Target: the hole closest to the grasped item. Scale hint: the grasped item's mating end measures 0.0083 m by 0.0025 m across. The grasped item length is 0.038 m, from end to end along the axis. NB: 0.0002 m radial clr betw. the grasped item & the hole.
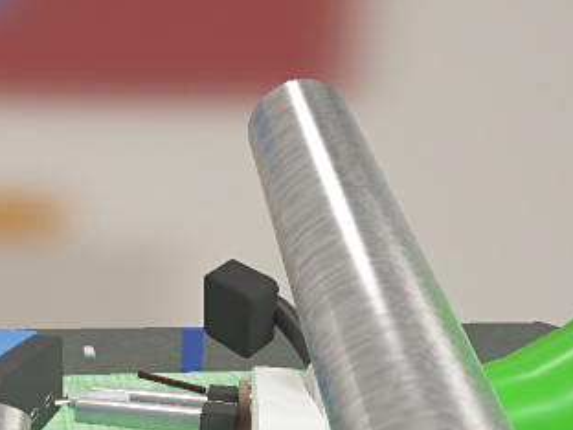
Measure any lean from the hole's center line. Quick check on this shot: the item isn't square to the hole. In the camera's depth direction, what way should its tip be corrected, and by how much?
Away from the camera, 25°
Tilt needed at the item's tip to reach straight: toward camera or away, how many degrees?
Away, 25°
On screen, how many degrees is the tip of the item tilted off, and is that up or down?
9°, down
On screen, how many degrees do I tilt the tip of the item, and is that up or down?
9°, up
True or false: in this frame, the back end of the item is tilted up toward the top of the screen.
True
